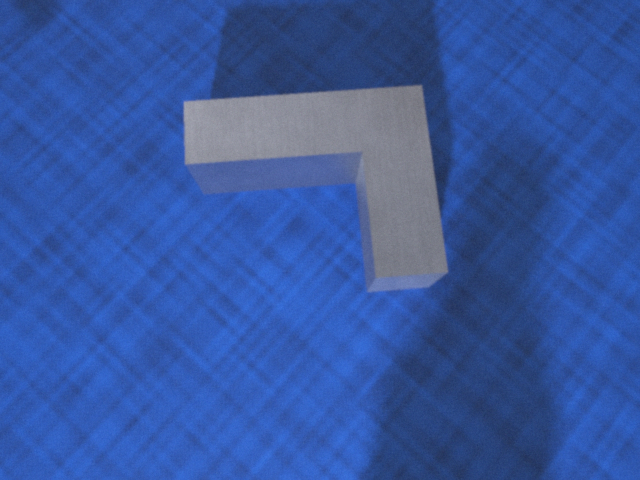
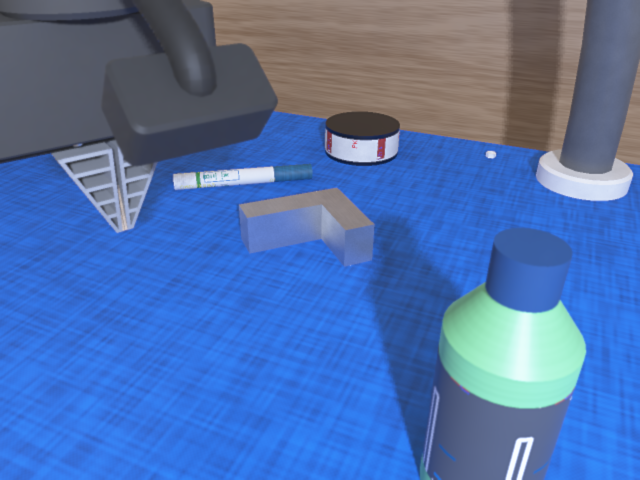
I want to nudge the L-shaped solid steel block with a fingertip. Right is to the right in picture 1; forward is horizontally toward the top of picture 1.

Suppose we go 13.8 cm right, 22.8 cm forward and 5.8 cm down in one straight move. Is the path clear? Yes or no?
Yes
